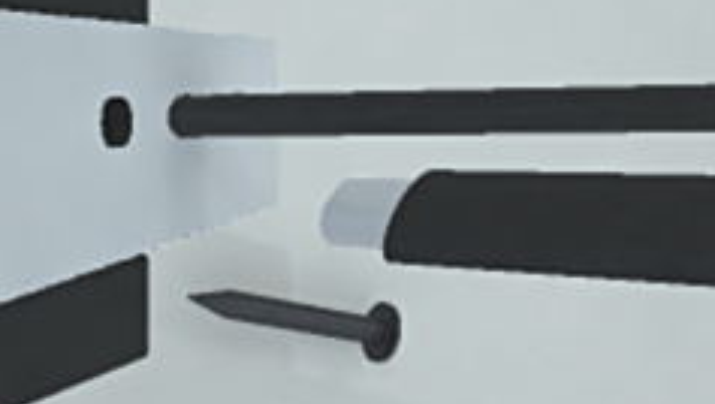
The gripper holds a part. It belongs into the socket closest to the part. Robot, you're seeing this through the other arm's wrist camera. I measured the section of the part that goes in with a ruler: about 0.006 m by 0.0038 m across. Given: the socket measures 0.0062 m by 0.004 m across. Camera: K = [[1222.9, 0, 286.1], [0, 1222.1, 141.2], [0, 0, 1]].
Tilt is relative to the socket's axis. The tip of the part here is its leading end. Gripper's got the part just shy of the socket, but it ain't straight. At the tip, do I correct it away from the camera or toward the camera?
Toward

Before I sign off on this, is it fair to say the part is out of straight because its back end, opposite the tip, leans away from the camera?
No

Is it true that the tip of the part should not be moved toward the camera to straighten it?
No

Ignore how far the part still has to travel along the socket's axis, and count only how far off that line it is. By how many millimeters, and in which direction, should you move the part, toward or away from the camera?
2.5 mm away from the camera

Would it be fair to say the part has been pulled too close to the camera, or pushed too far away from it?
pulled

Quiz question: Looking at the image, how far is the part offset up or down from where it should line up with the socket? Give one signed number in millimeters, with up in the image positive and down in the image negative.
-6.9 mm

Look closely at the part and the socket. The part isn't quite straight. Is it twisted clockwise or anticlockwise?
anticlockwise
